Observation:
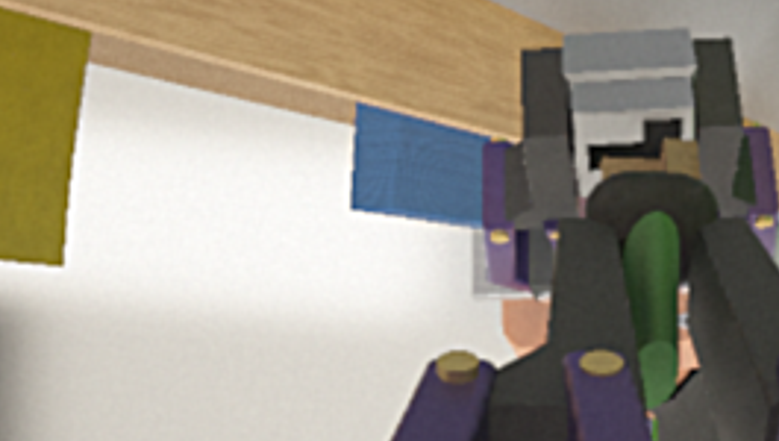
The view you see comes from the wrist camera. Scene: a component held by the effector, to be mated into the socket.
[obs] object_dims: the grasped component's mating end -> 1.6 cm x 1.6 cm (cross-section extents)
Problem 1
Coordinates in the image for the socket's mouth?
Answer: (634, 155)

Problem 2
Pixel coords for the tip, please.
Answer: (646, 169)

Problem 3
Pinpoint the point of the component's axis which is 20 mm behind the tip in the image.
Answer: (649, 257)

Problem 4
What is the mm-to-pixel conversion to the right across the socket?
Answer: 5.2

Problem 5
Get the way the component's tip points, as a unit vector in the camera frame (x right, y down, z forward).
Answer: [0.03, -0.69, 0.72]

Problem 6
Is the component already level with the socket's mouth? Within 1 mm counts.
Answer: No

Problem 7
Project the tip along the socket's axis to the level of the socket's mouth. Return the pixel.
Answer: (642, 128)

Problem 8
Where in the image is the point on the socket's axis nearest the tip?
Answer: (638, 196)

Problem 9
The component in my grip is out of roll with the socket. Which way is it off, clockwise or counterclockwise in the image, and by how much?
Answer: Clockwise, by 5.5°.

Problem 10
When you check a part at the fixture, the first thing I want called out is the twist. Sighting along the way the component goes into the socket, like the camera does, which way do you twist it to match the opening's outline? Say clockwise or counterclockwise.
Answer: counterclockwise

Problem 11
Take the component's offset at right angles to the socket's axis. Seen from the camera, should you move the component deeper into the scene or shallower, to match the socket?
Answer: Deeper

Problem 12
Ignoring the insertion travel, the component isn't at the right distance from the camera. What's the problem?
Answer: It's too close to the camera.

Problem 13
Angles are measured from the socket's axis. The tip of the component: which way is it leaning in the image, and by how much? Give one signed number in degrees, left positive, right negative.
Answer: -2.4°

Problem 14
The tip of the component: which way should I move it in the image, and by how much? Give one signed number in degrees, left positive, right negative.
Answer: 2.4°

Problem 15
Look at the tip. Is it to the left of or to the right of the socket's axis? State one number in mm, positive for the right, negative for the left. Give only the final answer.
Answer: +2

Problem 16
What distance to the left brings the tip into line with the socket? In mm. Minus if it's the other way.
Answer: +2

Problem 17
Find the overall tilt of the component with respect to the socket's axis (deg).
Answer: 2.4
